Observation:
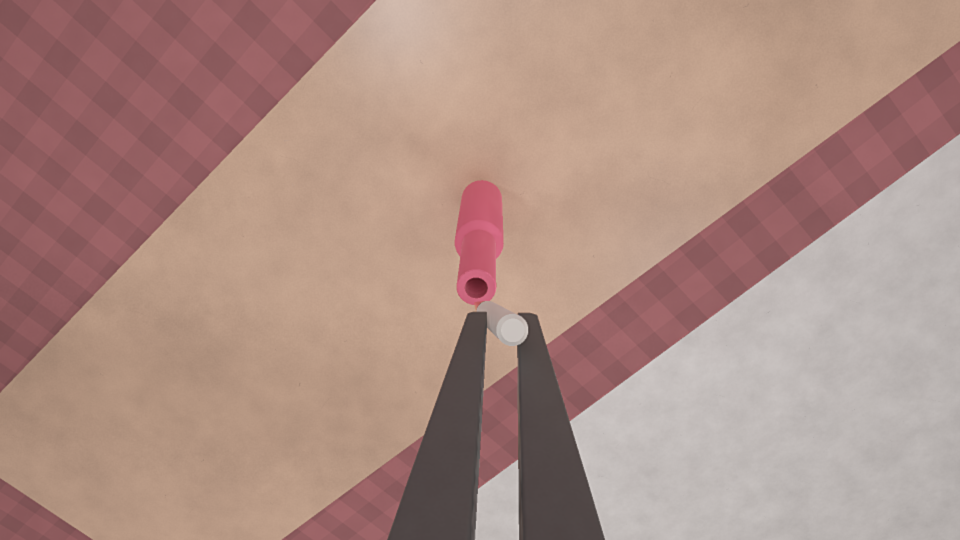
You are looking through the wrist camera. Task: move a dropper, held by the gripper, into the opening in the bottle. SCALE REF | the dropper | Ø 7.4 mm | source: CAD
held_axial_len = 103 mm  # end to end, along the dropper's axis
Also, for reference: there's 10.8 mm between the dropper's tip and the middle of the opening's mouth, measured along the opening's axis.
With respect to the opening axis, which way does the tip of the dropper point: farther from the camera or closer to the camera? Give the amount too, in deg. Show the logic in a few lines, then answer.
Tip at [475, 303]
50 mm back along its center line: [488, 313]
If it were straight, that would be at [471, 373]
The difference has a component of 54.4 px closer to the camera
At about 2.7 px/mm, that's 54.4 / 2.7 = 20.1 mm
Its back end leans asin(20.1 / 50) = 24° that way, so its tip points farther from the camera
Answer: 24 deg farther

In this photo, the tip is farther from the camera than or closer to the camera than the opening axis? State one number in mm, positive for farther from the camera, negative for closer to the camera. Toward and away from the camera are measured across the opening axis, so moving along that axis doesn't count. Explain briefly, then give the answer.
Tip at [475, 303], opening at [476, 287]
Gap along the axis ≈ 10.8 mm
Pushed straight in, it lands at [476, 291]
Its miss has a component of 3.8 px farther from the camera
Scale that way ≈ 2.18 px/mm
Offset = 3.8 / 2.18 = 1.7 mm
Answer: 1.7

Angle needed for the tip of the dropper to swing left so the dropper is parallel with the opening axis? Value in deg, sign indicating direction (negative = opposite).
-5
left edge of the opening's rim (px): [464, 287]
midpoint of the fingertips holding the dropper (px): [502, 320]
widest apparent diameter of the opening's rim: 23 px
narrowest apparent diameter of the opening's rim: 21 px
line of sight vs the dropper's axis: 6 deg
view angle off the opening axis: 26 deg
